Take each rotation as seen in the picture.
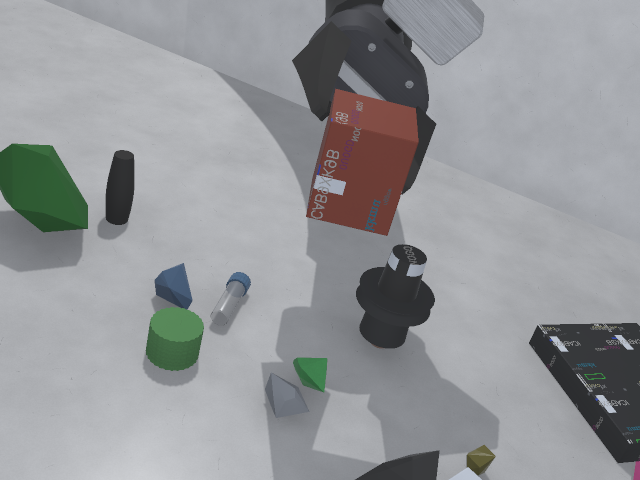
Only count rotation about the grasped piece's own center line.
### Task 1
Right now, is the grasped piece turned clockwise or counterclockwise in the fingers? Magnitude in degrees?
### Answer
31 deg counterclockwise
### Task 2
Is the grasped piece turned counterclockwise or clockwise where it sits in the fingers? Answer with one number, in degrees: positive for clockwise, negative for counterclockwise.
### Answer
-31
